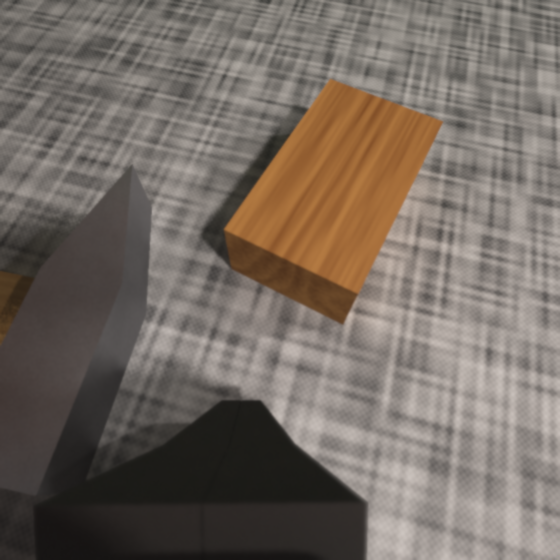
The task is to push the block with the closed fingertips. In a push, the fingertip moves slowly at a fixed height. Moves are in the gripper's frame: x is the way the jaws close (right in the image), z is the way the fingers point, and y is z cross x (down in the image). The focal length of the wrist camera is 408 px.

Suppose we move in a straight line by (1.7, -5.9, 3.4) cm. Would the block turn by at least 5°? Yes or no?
Yes
